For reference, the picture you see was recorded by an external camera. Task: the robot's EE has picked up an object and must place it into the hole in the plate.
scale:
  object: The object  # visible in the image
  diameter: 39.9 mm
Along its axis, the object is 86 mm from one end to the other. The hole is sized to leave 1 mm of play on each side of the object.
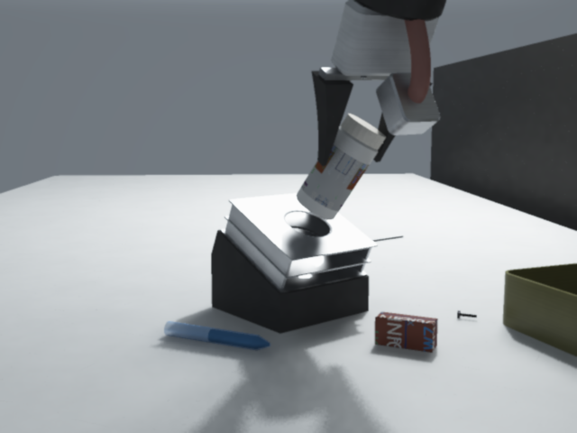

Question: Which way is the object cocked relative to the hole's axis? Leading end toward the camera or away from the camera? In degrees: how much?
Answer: toward, 11.3°

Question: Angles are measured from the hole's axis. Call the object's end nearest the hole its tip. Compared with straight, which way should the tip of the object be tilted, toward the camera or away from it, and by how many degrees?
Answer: Away from the camera, 11.3°

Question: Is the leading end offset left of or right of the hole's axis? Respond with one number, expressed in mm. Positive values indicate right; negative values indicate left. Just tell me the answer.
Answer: 0.7

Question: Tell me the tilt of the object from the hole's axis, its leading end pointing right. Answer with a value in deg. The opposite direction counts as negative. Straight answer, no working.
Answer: -13.8

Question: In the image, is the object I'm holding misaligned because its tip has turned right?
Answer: No

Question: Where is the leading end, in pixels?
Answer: (314, 208)

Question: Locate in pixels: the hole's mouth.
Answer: (308, 223)

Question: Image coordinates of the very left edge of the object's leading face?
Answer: (296, 197)

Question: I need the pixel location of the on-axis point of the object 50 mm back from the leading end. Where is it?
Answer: (344, 160)

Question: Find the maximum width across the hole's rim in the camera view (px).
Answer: 47 px

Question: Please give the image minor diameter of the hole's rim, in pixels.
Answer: 21 px

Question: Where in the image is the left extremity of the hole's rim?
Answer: (285, 215)

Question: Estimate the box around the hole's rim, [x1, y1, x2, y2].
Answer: [285, 211, 330, 236]

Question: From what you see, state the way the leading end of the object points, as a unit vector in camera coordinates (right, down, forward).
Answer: [-0.51, 0.82, 0.27]

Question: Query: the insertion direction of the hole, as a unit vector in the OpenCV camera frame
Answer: [-0.26, 0.85, 0.45]

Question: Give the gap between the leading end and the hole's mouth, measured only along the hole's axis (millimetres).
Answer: 16.2 mm

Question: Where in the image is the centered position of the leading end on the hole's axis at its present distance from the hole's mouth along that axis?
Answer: (313, 207)

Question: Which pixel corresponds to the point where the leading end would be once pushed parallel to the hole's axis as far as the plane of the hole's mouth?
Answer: (308, 224)

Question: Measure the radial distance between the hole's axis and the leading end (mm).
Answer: 1.4 mm
